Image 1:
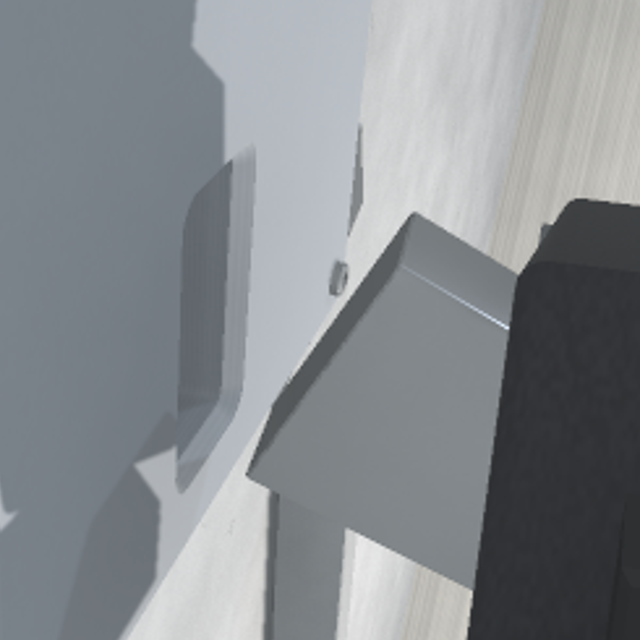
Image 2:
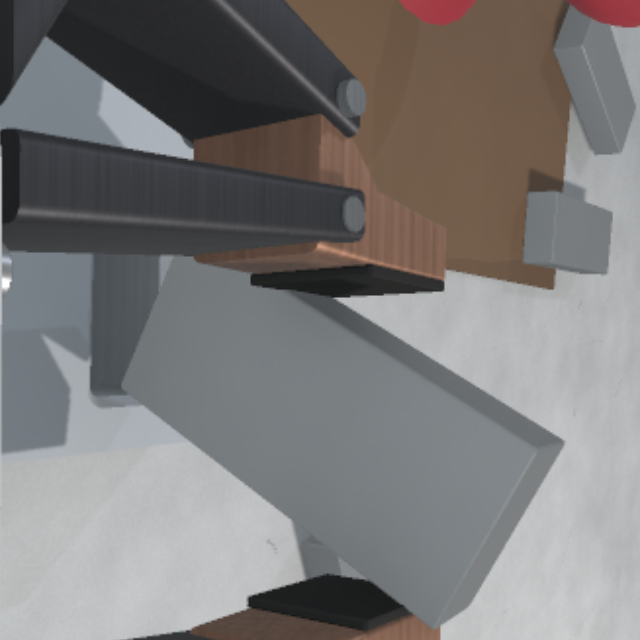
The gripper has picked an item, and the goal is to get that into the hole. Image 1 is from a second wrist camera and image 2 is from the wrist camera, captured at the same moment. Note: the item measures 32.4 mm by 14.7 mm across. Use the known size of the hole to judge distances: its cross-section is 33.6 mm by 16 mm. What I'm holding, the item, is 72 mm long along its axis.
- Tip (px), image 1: [329, 342]
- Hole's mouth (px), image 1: [216, 319]
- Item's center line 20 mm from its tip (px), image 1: [480, 426]
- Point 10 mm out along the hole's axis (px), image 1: [305, 338]
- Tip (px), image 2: [178, 311]
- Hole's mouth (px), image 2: [133, 309]
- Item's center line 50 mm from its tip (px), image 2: [389, 457]
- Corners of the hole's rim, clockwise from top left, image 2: [100, 215], [167, 225], [162, 394], [96, 398]
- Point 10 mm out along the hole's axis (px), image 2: [168, 311]
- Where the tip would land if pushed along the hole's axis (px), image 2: [133, 308]
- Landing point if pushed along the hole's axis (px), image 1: [216, 319]
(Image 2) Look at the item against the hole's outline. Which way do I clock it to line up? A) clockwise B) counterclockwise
B
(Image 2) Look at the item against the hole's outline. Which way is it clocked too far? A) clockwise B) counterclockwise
A
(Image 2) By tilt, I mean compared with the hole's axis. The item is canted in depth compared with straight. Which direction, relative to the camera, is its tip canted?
Toward the camera
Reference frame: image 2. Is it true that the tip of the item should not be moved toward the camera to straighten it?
Yes
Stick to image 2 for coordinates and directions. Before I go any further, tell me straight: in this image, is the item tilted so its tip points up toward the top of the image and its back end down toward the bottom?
Yes
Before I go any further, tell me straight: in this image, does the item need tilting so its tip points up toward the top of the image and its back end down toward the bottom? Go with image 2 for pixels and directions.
No
